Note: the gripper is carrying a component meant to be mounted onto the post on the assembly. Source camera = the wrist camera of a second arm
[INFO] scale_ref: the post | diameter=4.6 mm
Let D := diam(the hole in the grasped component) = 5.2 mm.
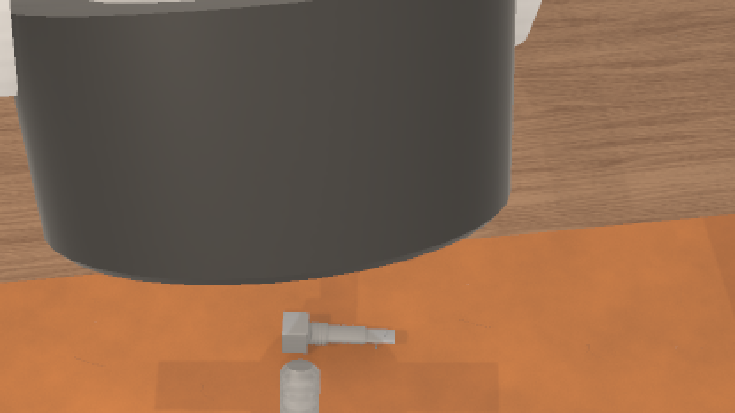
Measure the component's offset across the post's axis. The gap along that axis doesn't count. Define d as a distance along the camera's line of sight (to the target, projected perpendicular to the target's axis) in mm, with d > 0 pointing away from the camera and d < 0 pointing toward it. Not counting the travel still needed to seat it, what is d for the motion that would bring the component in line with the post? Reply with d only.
2.3

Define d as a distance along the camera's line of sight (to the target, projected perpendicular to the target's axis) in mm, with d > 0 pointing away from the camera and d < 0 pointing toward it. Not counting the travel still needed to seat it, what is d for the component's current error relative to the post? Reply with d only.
-2.3

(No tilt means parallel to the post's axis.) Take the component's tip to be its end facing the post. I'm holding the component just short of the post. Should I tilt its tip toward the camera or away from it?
Away from the camera.

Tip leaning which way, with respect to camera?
Toward the camera.

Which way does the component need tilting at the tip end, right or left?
Left

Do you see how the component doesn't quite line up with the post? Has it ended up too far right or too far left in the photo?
It's ended up too far left.

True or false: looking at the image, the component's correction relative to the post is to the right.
True
